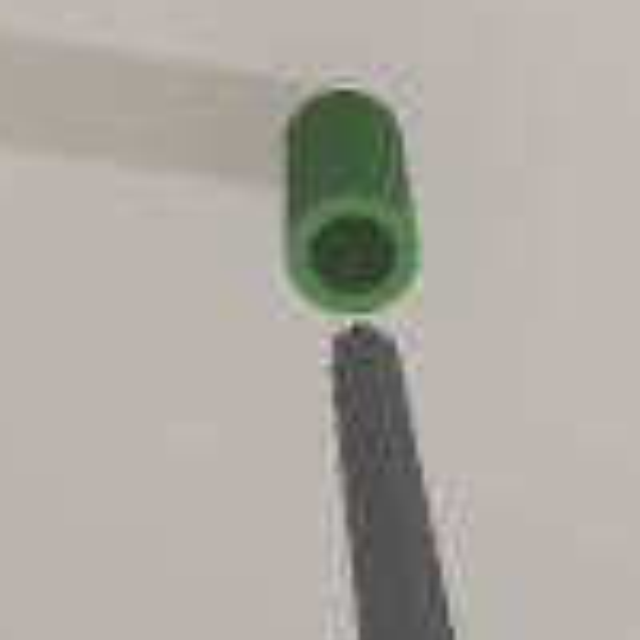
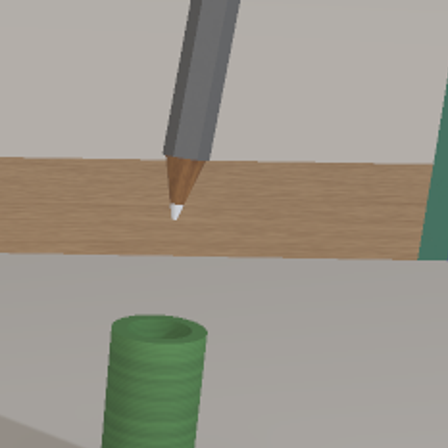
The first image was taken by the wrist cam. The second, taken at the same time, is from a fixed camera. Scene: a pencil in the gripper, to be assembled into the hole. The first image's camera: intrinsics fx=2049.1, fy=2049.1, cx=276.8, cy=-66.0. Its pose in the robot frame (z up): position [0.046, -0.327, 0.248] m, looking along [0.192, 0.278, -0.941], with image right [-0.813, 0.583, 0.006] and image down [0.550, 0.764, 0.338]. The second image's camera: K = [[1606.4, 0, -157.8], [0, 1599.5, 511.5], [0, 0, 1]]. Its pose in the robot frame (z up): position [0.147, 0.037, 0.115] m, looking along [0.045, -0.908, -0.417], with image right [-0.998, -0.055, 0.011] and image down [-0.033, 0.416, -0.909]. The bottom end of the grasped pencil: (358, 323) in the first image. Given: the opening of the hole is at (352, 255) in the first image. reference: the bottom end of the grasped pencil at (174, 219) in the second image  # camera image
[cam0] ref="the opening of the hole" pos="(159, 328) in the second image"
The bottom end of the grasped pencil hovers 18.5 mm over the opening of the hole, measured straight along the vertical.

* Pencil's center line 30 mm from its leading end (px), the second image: (209, 31)
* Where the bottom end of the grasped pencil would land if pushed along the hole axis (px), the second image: (163, 326)
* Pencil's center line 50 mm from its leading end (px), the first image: (388, 526)
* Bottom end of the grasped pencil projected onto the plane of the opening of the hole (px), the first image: (351, 243)
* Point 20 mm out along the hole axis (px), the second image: (170, 212)
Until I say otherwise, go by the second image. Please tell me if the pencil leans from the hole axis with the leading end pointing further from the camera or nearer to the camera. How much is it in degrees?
Nearer, 9 deg
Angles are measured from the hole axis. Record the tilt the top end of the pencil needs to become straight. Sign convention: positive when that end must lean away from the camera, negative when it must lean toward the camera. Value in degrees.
-9°
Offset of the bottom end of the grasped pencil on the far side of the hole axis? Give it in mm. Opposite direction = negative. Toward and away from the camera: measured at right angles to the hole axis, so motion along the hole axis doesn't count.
1.5
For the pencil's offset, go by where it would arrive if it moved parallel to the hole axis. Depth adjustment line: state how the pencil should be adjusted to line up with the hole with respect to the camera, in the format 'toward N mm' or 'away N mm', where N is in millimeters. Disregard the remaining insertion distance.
toward 1.5 mm
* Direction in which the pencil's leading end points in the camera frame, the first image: [-0.01, -0.16, 0.99]
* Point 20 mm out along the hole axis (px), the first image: (359, 343)
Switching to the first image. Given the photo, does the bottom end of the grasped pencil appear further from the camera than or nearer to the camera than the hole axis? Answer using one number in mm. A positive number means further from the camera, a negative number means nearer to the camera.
-1.7
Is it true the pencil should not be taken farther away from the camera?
No
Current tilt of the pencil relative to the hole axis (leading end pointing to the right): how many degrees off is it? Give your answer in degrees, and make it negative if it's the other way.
-1
